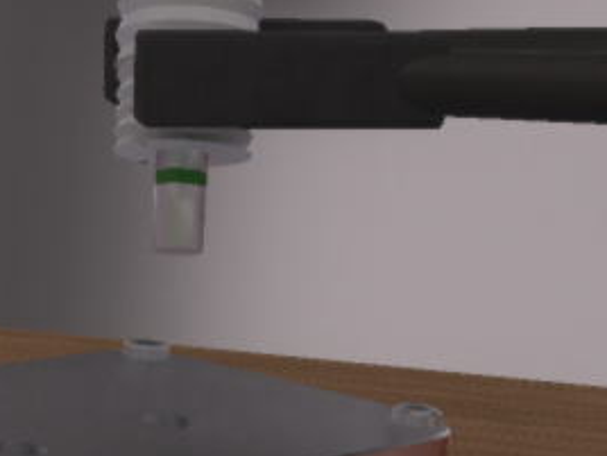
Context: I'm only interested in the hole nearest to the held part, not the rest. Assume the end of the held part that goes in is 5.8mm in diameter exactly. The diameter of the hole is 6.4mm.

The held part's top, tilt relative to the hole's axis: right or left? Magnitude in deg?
2.4 deg left

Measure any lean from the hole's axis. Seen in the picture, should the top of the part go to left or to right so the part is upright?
right

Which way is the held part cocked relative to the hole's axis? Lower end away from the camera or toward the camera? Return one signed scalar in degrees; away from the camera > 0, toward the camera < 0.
-16.5

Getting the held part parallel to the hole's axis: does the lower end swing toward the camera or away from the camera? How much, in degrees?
16.5 deg away
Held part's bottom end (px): [176, 251]
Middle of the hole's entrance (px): [171, 420]
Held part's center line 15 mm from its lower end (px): [184, 117]
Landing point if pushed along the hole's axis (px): [160, 419]
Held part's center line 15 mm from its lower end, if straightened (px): [190, 115]
